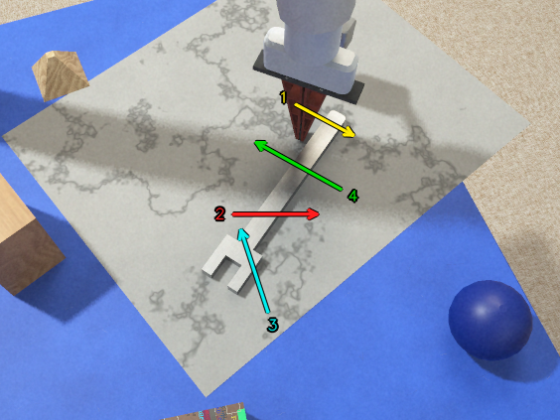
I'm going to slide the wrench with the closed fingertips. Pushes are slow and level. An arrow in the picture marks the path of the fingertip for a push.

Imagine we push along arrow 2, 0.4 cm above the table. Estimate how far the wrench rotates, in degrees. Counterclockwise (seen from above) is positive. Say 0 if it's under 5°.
23
